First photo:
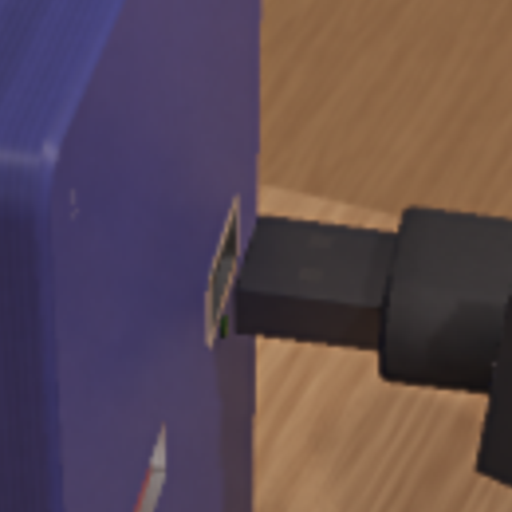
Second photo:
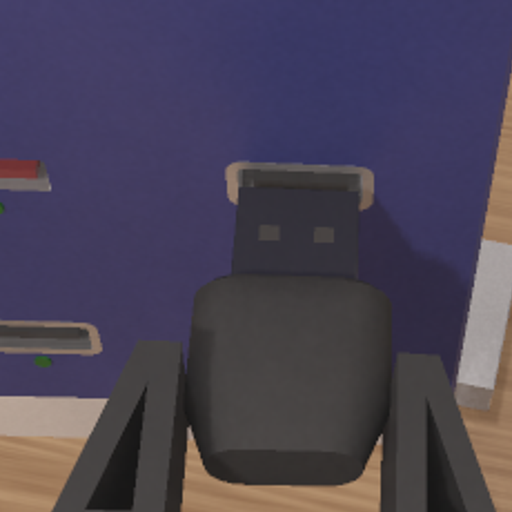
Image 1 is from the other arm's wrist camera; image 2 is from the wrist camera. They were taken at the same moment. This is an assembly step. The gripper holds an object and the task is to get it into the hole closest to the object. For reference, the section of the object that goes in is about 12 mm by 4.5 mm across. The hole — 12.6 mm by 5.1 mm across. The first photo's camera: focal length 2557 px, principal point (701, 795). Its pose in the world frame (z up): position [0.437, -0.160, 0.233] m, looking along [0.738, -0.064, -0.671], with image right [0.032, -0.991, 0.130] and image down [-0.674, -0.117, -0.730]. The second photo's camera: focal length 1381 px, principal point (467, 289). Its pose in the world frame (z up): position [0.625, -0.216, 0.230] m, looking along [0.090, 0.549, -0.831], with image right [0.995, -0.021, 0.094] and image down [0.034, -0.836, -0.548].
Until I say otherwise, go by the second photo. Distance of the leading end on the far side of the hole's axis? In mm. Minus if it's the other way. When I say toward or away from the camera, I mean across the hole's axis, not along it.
0
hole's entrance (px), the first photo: (222, 271)
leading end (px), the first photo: (245, 272)
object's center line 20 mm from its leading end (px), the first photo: (487, 304)
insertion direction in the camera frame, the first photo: [-0.99, -0.12, -0.06]
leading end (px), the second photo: (299, 200)
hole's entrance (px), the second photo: (300, 186)
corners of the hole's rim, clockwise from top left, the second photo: (236, 168), (363, 173), (362, 203), (239, 199)
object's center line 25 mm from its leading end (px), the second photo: (286, 421)
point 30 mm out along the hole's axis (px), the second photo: (285, 453)
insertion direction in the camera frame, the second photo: [-0.02, -0.84, 0.55]
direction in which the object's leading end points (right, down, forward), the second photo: [-0.02, -0.84, 0.55]
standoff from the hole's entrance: 2 mm
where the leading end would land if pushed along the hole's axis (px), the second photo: (300, 185)
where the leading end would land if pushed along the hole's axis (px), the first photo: (222, 269)
